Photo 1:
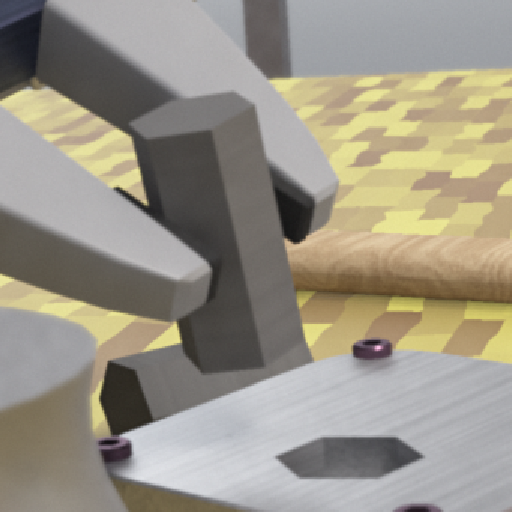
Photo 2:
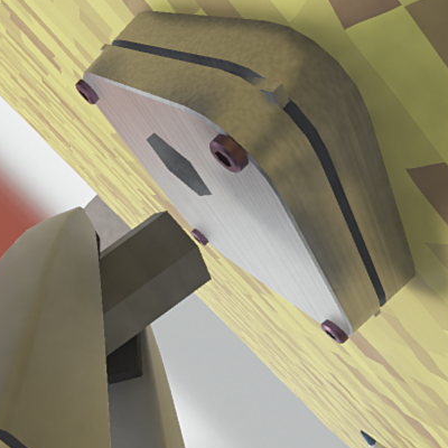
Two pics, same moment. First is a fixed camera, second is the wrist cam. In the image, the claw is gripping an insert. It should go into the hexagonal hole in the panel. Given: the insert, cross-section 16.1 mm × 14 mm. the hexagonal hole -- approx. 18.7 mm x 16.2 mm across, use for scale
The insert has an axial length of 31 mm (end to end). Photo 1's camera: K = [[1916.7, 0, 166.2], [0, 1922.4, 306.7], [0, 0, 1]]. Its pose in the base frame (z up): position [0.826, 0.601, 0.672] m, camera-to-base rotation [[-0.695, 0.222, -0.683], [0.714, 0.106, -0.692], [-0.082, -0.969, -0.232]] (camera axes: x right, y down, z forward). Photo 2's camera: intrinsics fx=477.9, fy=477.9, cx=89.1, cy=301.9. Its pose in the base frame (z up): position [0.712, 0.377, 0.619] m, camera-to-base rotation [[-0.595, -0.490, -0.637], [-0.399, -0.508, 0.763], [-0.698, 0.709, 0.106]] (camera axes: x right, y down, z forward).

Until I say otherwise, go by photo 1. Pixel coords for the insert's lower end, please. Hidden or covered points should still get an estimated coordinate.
(244, 346)
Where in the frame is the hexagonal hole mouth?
(349, 456)
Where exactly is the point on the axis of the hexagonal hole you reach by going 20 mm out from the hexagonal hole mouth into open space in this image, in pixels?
(339, 298)
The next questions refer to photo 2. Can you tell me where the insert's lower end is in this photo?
(182, 245)
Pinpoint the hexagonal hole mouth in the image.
(178, 166)
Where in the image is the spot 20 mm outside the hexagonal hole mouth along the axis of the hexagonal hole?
(107, 239)
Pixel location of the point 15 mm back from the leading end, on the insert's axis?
(113, 295)
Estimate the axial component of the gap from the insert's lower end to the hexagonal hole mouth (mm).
12 mm
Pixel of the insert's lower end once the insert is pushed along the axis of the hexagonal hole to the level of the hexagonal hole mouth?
(231, 195)
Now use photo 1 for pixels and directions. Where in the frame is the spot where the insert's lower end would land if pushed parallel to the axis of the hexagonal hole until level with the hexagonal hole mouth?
(250, 435)
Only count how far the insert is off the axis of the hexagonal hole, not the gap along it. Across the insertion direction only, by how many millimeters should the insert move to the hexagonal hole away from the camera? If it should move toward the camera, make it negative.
-11 mm
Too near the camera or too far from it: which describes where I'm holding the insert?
Too far from it.
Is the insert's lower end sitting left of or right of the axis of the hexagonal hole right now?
left
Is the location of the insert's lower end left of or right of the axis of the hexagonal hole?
left
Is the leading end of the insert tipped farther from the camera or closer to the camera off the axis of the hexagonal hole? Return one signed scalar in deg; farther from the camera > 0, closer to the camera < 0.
9
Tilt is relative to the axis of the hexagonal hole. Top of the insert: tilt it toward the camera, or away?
Away
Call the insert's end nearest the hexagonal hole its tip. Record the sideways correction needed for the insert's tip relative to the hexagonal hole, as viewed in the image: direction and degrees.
Left, 8°
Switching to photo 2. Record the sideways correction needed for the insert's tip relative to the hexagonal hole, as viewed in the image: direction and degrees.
Left, 9°
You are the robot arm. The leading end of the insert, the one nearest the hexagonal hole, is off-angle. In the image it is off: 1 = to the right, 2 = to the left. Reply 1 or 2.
1
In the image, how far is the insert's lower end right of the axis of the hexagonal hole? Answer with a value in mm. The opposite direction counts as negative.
11
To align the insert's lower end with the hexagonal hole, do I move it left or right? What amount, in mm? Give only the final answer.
left, 11 mm
